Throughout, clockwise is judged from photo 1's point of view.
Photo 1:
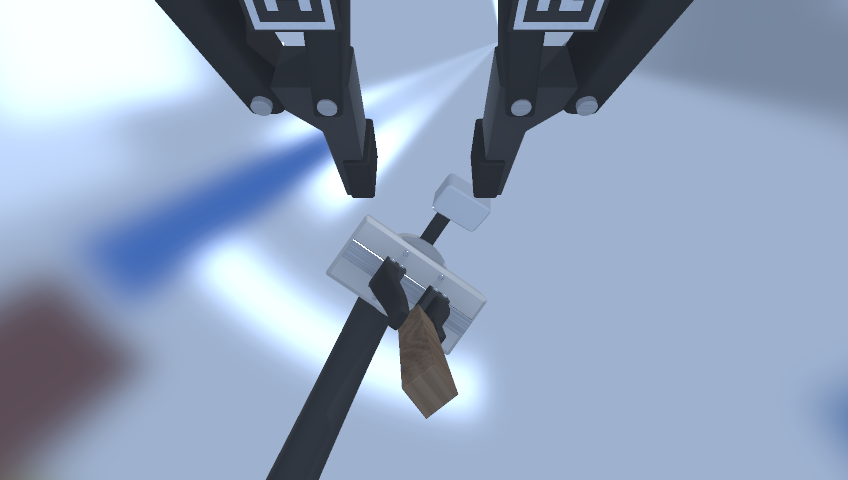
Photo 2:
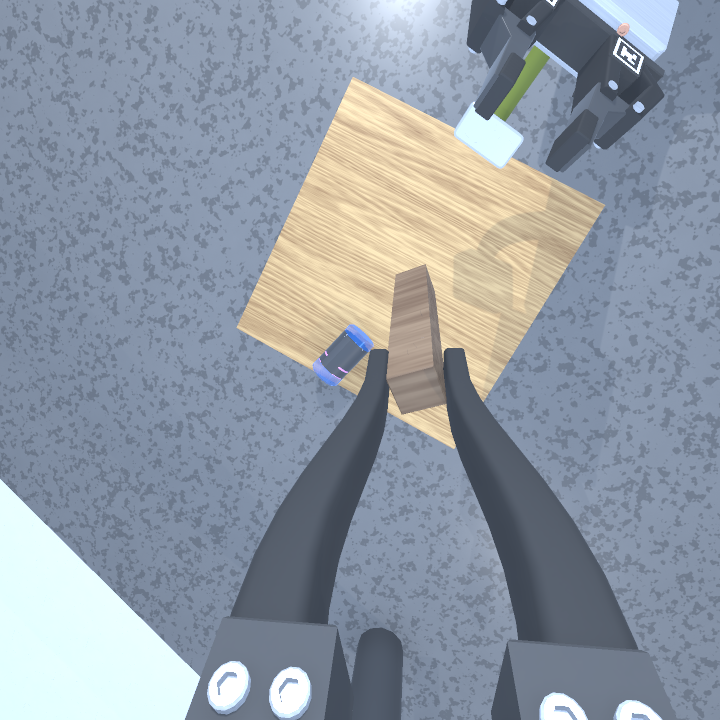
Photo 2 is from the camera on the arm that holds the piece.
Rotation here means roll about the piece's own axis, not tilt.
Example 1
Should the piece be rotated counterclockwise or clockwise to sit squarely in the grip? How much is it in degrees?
18 deg counterclockwise

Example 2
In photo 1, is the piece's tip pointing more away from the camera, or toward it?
toward
